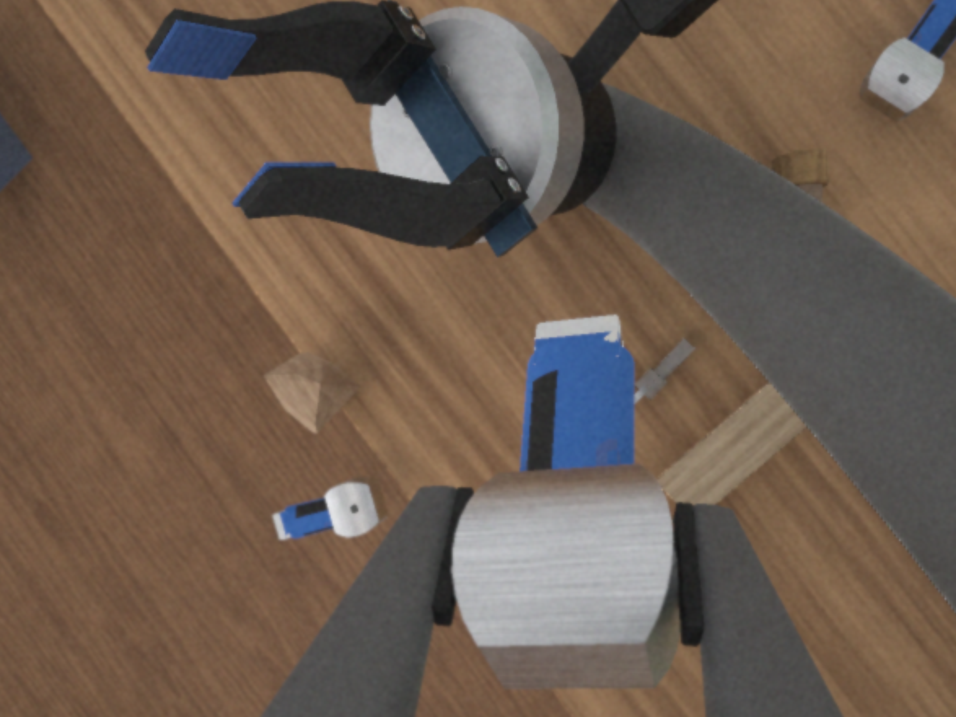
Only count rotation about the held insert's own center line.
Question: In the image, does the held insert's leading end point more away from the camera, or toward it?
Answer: Away
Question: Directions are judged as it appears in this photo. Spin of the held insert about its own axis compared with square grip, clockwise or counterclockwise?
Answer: Counterclockwise
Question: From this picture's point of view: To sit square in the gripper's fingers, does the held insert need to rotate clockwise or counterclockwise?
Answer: Clockwise
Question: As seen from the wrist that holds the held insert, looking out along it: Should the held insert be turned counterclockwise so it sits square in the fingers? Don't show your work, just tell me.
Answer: No
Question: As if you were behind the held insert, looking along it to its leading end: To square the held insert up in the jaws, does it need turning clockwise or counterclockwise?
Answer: Clockwise
